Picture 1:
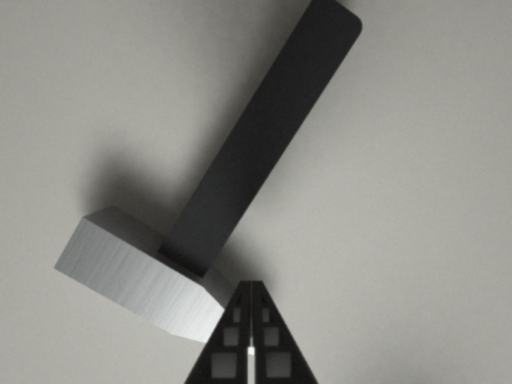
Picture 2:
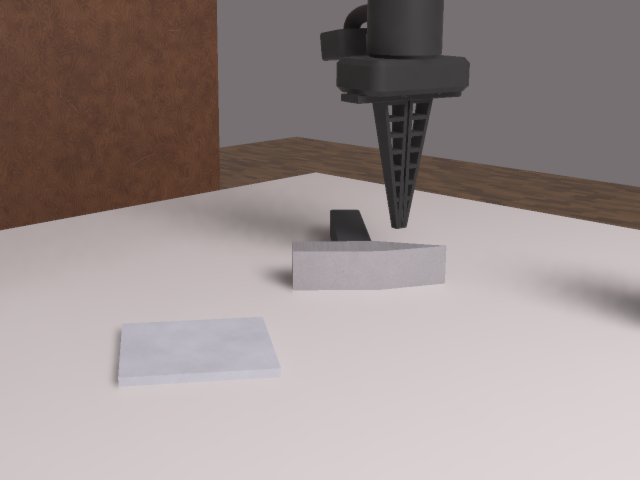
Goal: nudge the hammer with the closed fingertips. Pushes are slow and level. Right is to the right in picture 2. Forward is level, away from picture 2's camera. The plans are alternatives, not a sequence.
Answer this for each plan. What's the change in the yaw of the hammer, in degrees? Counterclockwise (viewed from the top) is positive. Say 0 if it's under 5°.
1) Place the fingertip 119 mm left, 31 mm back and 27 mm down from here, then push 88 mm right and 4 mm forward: 0
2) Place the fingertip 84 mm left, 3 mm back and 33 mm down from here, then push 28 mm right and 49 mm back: 37
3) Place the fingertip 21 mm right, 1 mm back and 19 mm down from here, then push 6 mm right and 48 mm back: -20
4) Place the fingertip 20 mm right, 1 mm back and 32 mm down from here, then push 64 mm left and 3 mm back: 29
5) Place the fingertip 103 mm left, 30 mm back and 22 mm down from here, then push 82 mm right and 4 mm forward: 0
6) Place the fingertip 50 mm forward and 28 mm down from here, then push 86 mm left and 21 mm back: 48
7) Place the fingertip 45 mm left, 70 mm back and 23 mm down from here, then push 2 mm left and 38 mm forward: -9
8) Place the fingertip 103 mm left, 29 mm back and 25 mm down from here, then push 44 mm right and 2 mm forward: 0
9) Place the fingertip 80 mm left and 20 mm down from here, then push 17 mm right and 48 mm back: 30
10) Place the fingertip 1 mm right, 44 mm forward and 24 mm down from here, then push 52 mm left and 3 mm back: 24
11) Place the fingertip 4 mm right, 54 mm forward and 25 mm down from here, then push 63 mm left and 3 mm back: 26
